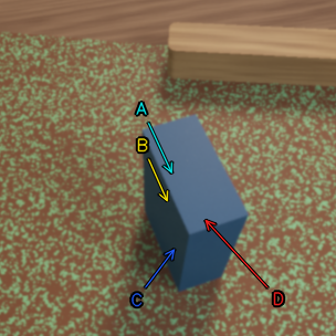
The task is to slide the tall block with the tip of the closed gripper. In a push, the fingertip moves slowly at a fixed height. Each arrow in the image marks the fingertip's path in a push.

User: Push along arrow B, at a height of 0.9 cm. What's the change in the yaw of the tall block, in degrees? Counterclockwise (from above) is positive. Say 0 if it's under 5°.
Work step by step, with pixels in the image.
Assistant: The push goes from (148, 159) to (167, 200).
In the image, it goes mostly down.
The center of mass is at (186, 211). Projected to the push's height, it's at (182, 234).
The push's line passes through the center of mass.
Pushing down, through the center of mass, slides it with almost no turn.
Answer: 0
